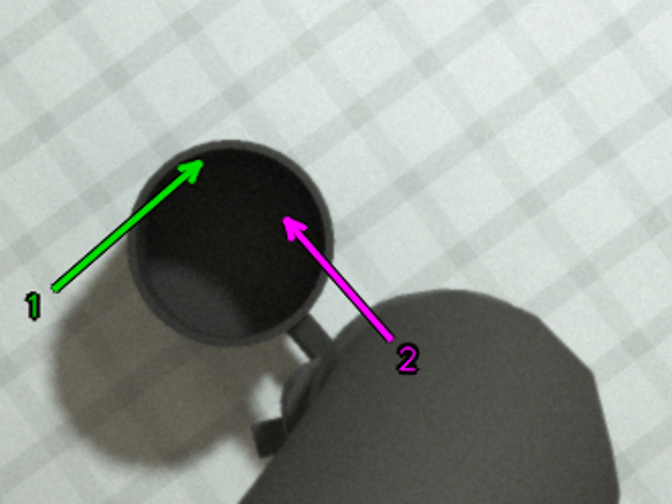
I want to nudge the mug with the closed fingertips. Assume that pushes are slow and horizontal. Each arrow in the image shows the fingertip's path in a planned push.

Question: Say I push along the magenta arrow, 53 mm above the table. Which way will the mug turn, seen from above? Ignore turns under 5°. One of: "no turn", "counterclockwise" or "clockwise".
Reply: counterclockwise
